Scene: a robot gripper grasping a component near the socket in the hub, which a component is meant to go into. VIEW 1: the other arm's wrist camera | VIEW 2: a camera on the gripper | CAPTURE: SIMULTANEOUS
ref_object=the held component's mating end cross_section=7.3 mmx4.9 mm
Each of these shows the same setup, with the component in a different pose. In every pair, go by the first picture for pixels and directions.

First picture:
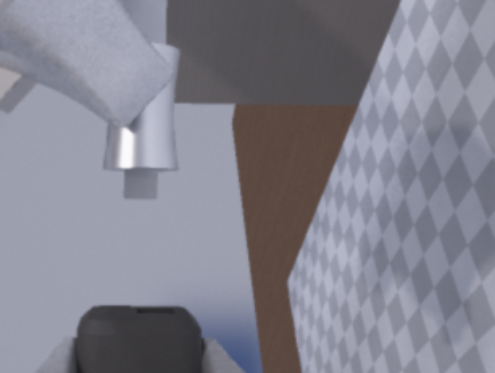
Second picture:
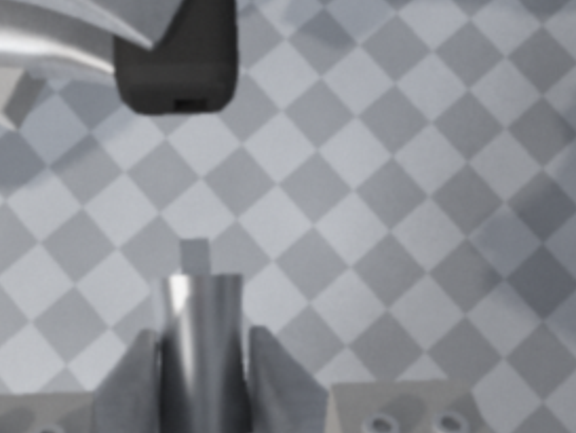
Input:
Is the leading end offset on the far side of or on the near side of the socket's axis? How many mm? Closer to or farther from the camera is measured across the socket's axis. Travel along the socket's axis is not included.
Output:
0.4 mm to the near side
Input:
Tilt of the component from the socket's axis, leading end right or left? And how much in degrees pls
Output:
0.2° right
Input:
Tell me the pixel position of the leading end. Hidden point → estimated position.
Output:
(140, 199)

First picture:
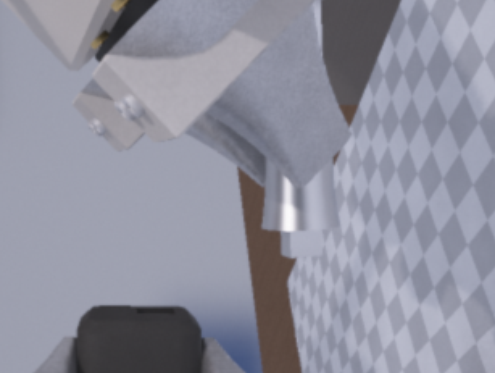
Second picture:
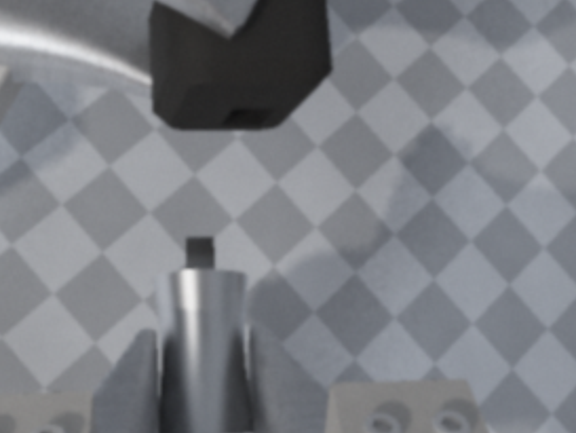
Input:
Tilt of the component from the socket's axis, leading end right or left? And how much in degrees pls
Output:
3.4° right
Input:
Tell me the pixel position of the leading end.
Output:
(301, 255)

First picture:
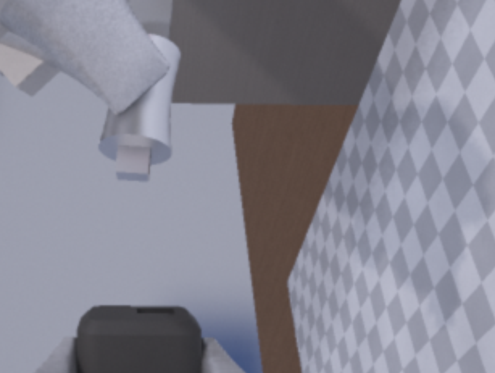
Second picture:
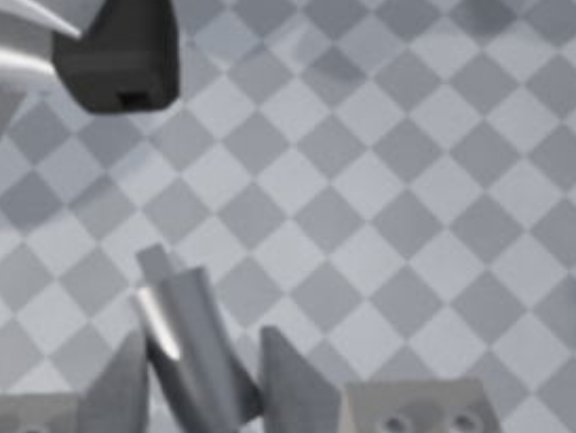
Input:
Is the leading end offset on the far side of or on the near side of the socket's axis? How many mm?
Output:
2.6 mm to the far side
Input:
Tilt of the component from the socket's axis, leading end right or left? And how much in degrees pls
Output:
4.8° left
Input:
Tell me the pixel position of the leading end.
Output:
(132, 176)

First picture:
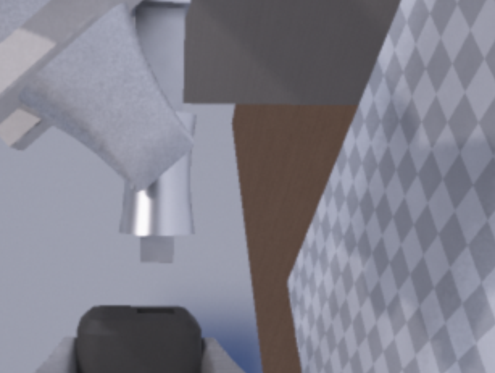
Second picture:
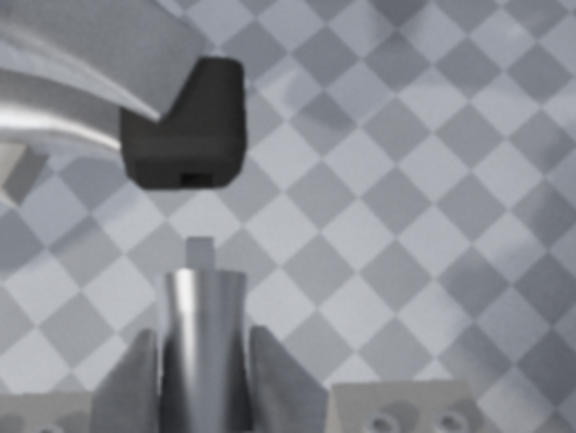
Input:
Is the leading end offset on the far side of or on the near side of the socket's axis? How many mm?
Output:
0.0 mm
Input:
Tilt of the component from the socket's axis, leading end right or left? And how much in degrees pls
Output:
0.0°
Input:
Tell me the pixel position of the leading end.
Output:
(156, 261)

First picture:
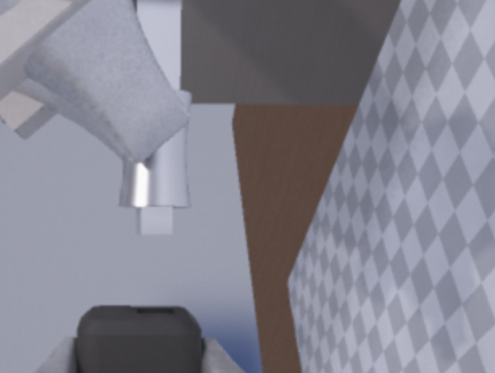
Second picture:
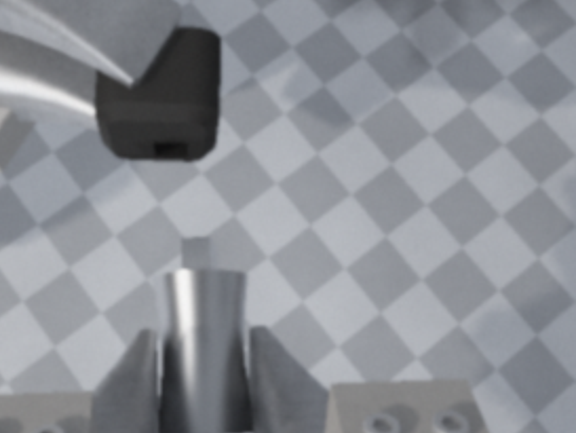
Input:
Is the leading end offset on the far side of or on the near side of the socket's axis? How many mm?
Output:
5.5 mm to the far side
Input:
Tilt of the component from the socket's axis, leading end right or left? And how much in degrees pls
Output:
0.1° right
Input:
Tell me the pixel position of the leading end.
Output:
(154, 234)

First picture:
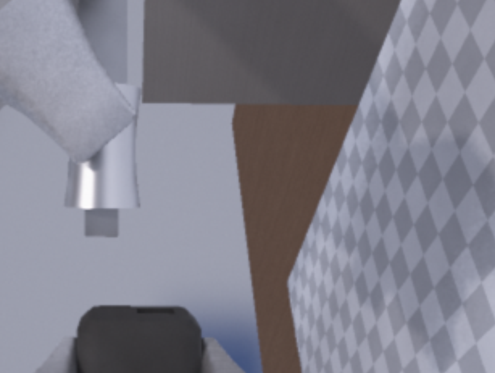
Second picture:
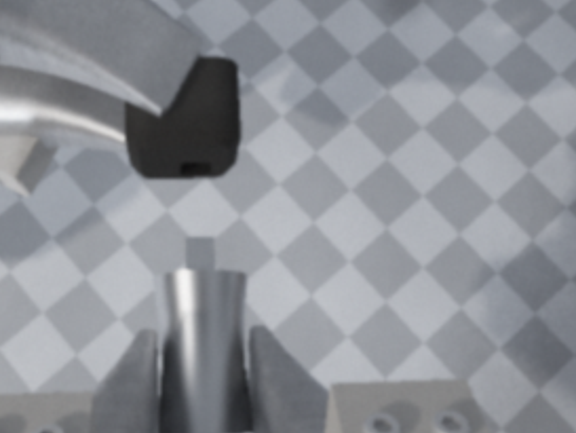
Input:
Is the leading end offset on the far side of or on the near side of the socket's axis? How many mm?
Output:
0.2 mm to the near side
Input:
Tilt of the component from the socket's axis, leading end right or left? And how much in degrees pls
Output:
0.2° right
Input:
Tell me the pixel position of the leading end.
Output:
(101, 236)
